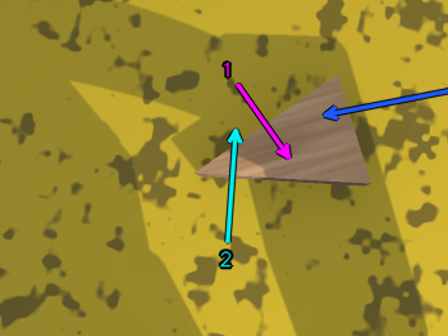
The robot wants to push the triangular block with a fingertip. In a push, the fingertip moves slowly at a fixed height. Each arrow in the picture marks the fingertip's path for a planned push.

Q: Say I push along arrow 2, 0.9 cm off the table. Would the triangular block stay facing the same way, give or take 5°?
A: No.
